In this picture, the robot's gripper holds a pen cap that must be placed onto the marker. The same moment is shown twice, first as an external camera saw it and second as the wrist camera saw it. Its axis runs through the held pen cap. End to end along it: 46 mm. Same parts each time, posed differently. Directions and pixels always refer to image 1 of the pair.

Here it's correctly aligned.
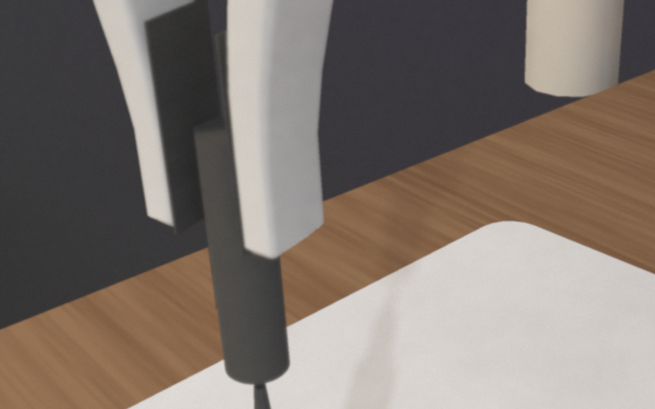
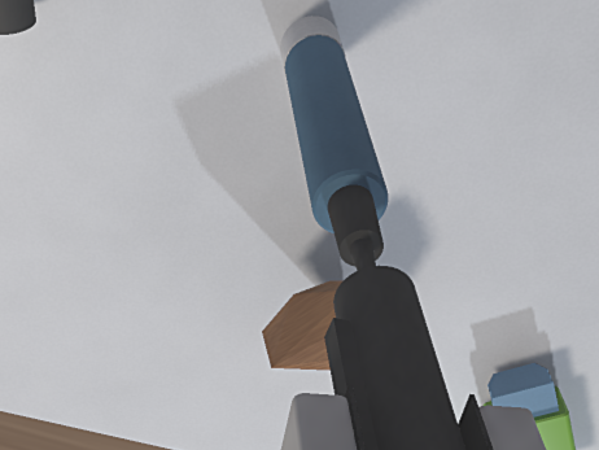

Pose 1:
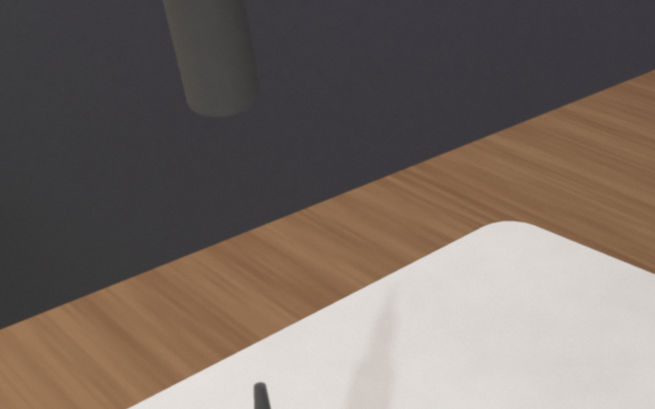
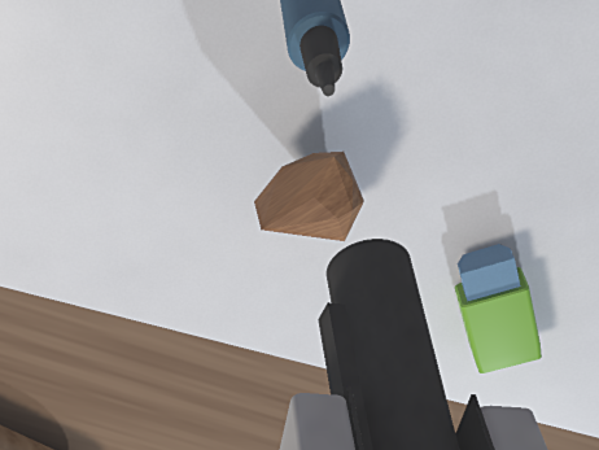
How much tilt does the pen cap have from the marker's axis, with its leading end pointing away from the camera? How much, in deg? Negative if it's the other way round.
12
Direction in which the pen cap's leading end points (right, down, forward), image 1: [0.14, 0.74, 0.65]
